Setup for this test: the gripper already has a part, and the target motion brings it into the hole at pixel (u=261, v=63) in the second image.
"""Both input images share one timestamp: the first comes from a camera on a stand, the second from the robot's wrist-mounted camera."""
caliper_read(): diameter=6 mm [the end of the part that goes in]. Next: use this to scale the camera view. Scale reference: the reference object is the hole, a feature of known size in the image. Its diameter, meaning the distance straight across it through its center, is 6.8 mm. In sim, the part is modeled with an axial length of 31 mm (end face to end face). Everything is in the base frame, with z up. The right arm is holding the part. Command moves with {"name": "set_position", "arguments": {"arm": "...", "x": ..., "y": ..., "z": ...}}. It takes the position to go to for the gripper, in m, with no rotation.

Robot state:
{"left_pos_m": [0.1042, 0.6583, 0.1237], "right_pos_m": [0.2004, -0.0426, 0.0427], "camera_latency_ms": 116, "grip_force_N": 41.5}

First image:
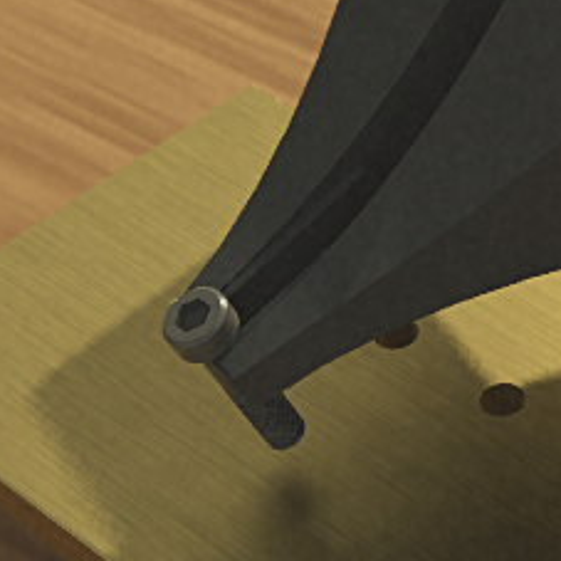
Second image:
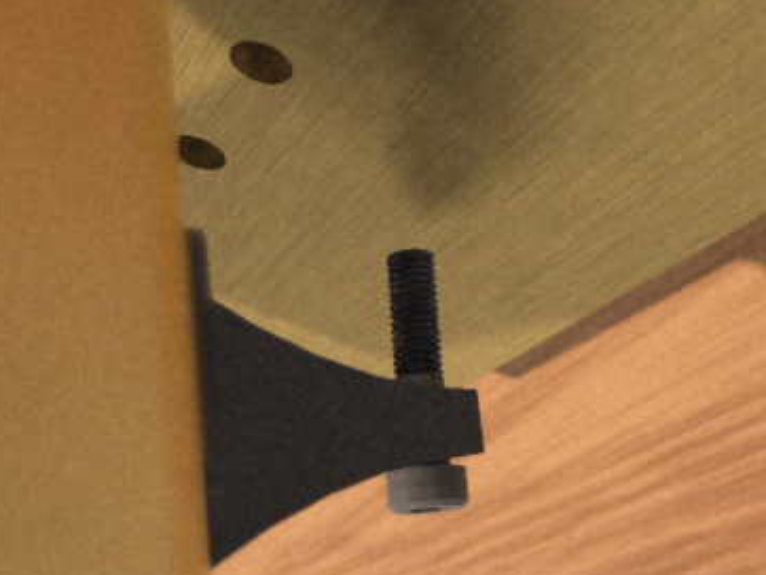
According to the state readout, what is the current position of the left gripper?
[0.1042, 0.6583, 0.1237]
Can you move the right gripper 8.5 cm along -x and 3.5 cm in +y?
{"name": "set_position", "arguments": {"arm": "right", "x": 0.1154, "y": -0.0076, "z": 0.0427}}
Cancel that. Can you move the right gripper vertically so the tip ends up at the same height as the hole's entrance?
{"name": "set_position", "arguments": {"arm": "right", "x": 0.2004, "y": -0.0426, "z": 0.0379}}
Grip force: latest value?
41.5 N
